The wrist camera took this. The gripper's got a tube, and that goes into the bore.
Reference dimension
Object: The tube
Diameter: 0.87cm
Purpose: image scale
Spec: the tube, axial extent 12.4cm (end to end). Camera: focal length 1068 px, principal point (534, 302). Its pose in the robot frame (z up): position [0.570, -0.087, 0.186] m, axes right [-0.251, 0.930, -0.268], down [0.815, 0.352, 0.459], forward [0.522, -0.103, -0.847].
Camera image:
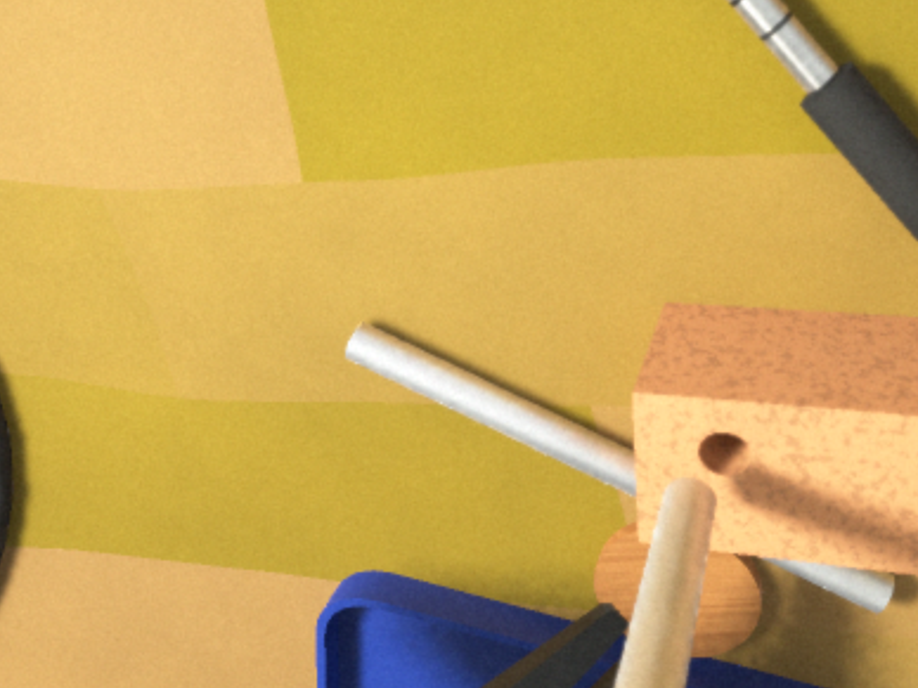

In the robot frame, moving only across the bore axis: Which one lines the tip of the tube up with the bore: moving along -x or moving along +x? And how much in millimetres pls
-x, 3 mm
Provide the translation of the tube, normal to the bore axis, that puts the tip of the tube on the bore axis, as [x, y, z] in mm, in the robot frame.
[-3.4, 3.5, 0.0]
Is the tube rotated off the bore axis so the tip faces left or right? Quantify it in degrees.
left, 1°
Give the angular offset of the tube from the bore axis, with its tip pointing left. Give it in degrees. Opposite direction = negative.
1
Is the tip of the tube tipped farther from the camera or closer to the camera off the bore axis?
farther
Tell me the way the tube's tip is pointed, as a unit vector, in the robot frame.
[0.07, 0.00, -1.00]
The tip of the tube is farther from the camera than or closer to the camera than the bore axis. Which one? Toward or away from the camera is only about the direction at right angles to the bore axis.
farther
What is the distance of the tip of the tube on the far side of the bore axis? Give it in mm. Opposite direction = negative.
3
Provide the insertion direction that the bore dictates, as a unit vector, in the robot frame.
[0.00, 0.00, -1.00]
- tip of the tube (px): (690, 499)
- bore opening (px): (724, 454)
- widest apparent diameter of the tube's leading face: 54 px
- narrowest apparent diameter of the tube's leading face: 43 px
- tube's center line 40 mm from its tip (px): (653, 671)
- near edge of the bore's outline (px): (729, 433)
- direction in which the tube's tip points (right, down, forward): [0.25, -0.41, 0.88]
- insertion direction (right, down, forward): [0.27, -0.46, 0.85]
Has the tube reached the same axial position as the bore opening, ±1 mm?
no
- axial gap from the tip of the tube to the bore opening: 11 mm
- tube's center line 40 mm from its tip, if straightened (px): (646, 684)
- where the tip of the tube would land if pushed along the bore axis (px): (699, 461)
